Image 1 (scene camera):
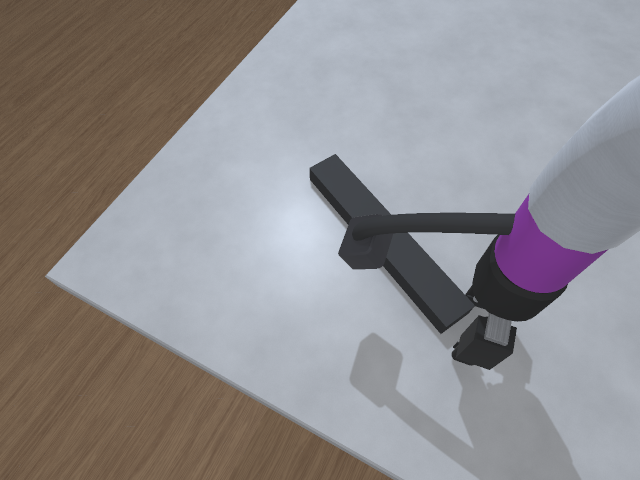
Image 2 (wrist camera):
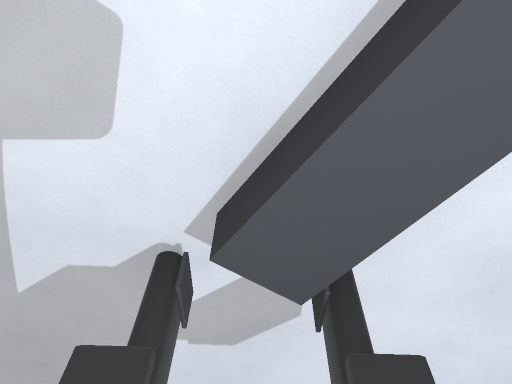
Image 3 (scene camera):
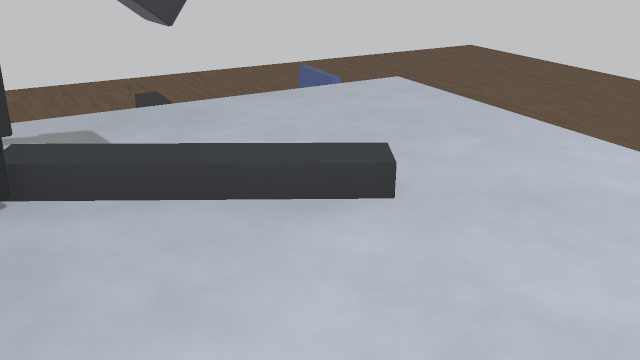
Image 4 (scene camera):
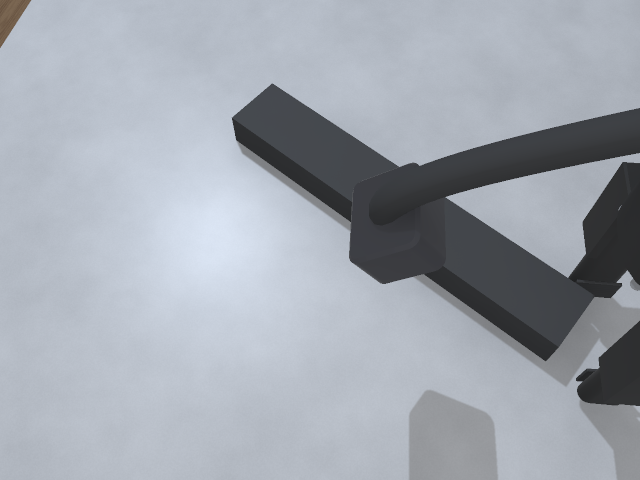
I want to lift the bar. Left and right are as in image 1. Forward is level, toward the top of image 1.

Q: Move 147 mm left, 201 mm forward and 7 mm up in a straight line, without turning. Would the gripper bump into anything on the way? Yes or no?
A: Yes
